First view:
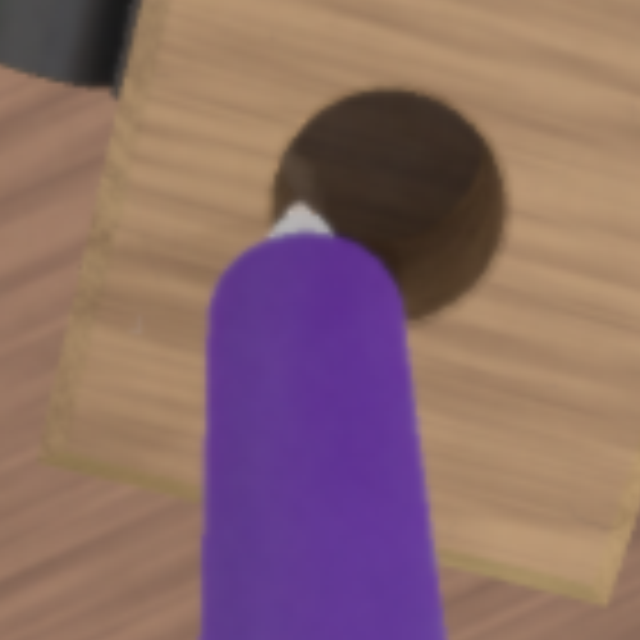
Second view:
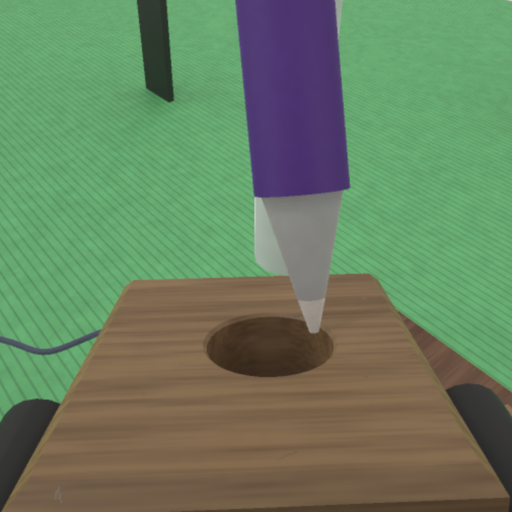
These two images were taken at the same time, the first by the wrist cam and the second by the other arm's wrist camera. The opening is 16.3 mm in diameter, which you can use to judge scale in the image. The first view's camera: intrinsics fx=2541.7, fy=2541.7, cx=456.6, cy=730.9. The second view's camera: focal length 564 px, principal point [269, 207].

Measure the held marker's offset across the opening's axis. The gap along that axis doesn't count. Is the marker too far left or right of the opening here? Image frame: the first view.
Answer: left
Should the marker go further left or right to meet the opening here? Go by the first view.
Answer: right
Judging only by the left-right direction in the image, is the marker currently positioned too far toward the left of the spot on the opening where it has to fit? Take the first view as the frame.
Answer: Yes
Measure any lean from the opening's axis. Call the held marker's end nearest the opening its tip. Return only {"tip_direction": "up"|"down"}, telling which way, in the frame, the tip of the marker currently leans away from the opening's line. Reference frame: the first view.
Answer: {"tip_direction": "up"}
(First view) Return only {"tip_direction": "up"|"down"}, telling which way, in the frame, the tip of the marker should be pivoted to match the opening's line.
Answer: {"tip_direction": "down"}
